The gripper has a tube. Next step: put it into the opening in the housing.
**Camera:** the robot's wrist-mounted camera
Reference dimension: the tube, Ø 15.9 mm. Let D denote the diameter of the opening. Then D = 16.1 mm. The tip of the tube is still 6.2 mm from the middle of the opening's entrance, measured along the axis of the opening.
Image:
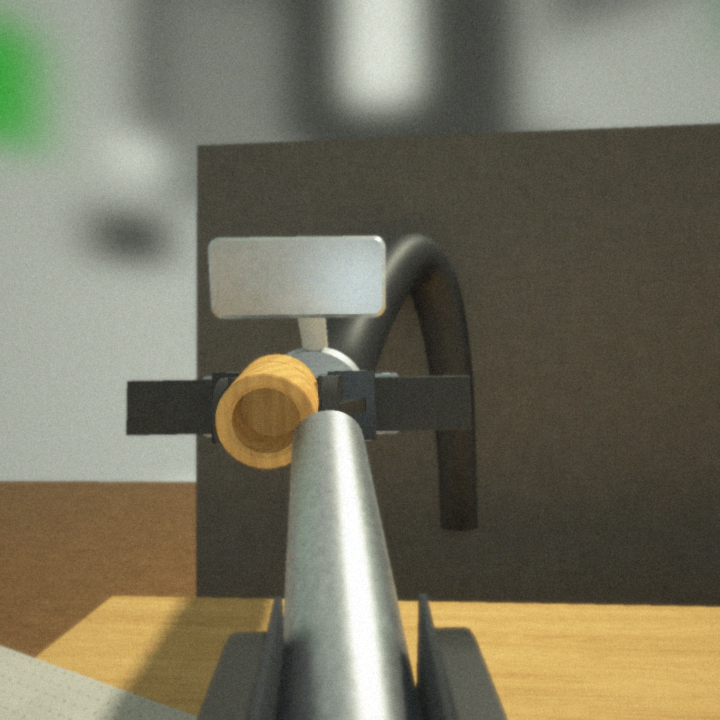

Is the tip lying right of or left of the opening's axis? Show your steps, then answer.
Tip at (328, 441), opening at (265, 422)
Gap along the axis ≈ 6.2 mm
Pushed straight in, it lands at (328, 432)
Its miss has a component of 63.3 px right
Scale that way ≈ 4.28 px/mm
Offset = 63.3 / 4.28 = 14.8 mm
Answer: Right

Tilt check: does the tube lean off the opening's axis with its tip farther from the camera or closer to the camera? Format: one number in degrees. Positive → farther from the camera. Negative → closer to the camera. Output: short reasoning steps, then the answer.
If it were straight, the tube would be seen about 22° from end-on
It's seen about 33° from end-on
Its rear end leans 33 - 22 = 11° farther from the camera, so its tip points closer to the camera
Answer: -11

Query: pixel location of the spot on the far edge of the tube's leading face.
(319, 470)

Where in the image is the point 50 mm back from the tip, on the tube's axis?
(345, 661)

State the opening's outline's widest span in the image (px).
70 px

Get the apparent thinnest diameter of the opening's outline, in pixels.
65 px

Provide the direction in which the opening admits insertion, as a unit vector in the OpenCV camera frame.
[-0.05, -0.20, 0.98]

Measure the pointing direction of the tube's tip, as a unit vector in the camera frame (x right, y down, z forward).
[-0.11, -0.39, 0.92]

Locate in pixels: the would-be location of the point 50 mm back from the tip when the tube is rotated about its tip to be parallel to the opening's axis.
(320, 599)
